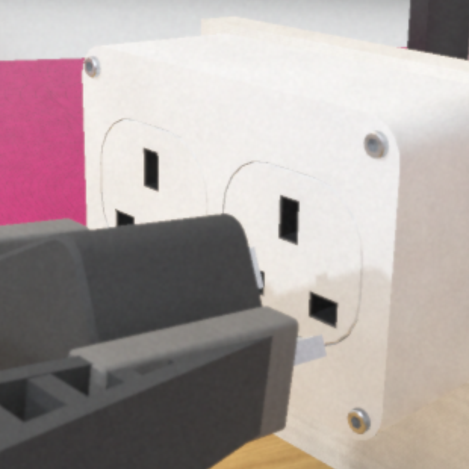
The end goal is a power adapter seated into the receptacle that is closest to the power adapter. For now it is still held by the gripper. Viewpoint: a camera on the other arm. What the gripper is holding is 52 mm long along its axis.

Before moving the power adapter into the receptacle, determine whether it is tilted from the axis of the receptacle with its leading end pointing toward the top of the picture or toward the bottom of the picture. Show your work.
Leading end at (262, 306)
50 mm back along its center line: (32, 359)
If it were straight, that would be at (28, 395)
The difference has a component of 32.3 px toward the top of the picture
At about 6.47 px/mm, that's 32.3 / 6.47 = 5.0 mm
Its rear end leans asin(5.0 / 50) = 6° that way, so its leading end points toward the bottom of the picture
So: down
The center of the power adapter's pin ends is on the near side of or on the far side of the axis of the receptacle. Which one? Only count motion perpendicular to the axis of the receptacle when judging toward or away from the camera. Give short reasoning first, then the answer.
Leading end at (262, 306), receptacle at (287, 253)
Gap along the axis ≈ 19.0 mm
Pushed straight in, it lands at (329, 281)
Its miss has a component of 30.1 px to the near side
Scale that way ≈ 3.2 px/mm
Offset = 30.1 / 3.2 = 9.4 mm
So: near side
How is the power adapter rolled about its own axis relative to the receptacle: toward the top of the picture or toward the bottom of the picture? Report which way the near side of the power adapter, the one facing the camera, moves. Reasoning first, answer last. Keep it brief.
Across its leading end, its midline runs from (249, 248) to (275, 365)
Matched to the receptacle, that would run from (269, 249) to (255, 362)
So it's rolled about 28° toward the top of the picture
So: up
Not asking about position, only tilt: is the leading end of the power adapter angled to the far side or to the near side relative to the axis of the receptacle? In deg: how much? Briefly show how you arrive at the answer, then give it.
If it were straight, the power adapter would be seen about 51° from end-on
It's seen about 46° from end-on
Its rear end leans 51 - 46 = 5° to the near side, so its leading end points to the far side
So: far side, 5 deg
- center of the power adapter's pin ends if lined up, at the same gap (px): (220, 275)
